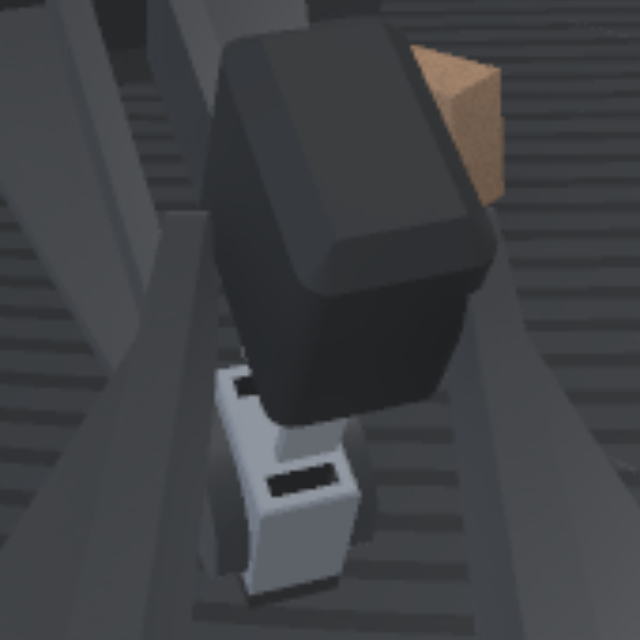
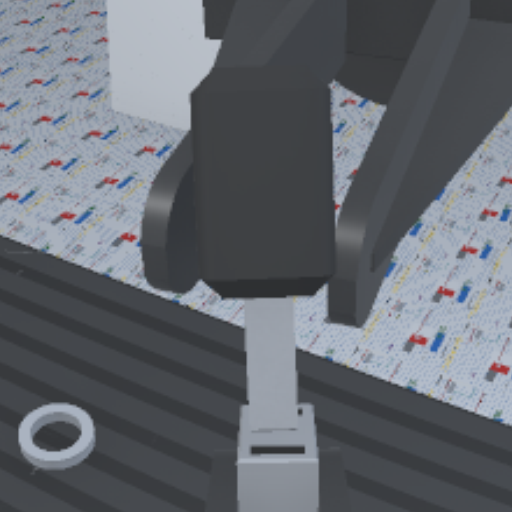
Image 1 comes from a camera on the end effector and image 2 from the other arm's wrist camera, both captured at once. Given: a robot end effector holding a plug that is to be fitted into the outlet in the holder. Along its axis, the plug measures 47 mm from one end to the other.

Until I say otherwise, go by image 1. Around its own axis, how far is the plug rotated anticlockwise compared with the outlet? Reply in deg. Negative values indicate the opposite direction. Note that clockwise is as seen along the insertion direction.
0.3
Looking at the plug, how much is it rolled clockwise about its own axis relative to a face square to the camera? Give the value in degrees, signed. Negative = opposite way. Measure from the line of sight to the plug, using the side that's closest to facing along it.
-29.9
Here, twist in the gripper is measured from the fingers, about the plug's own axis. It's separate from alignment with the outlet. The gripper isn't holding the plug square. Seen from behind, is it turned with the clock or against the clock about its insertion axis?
It's turned against the clock.
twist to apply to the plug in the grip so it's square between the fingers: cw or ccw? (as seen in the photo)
cw
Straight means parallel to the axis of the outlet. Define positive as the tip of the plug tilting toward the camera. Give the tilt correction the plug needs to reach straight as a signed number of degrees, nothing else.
3.8
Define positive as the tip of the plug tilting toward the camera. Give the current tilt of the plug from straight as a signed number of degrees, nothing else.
-3.8
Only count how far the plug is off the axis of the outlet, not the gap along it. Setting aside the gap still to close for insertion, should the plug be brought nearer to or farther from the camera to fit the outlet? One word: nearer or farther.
nearer
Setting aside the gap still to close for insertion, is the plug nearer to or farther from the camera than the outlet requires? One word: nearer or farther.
farther
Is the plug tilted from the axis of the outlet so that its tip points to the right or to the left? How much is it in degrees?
3.3° left
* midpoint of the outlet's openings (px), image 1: (285,430)
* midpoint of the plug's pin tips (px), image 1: (286,400)
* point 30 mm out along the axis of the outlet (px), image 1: (310,258)
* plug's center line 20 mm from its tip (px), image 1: (313,301)
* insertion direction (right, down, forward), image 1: [-0.09, 0.76, 0.65]
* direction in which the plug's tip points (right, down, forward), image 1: [-0.13, 0.70, 0.70]
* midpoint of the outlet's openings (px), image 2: (277,429)
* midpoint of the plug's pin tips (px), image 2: (273,414)
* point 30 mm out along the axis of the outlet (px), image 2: (274,221)
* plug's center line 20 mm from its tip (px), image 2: (268,272)
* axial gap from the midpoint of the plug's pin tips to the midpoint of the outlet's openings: 3.2 mm
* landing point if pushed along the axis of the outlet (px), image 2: (274,435)
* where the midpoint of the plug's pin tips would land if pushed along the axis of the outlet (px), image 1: (284,416)
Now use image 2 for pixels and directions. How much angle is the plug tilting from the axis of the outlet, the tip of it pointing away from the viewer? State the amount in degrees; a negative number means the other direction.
-4.8
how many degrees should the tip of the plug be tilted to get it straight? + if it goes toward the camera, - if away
-4.8°
